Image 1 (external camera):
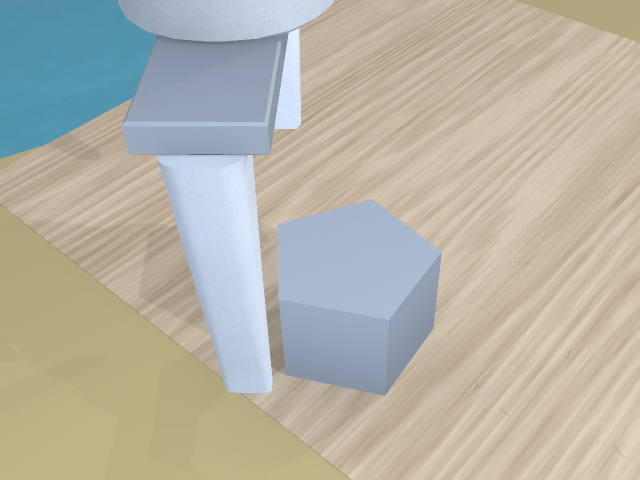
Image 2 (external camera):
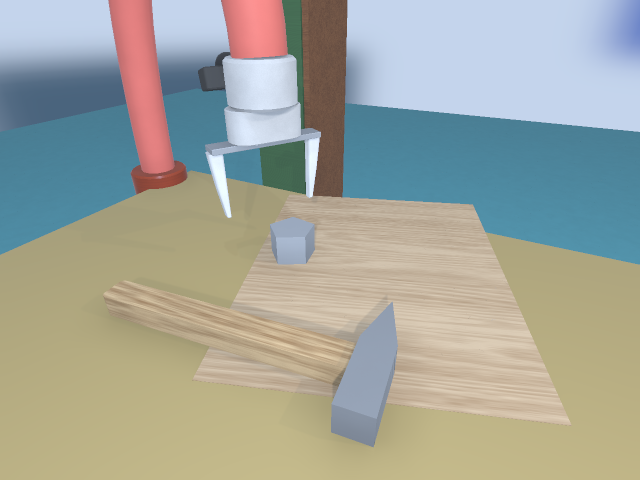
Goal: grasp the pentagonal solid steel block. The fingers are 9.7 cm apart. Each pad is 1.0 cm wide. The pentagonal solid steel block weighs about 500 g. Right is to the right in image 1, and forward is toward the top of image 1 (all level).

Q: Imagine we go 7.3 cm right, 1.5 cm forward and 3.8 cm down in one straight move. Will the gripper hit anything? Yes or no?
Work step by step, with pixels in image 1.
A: Path of the gripper's tip: (270, 233) to (512, 284)
Height above the table: 5.8 cm to 2.0 cm
Nothing is in the way.
Answer: No
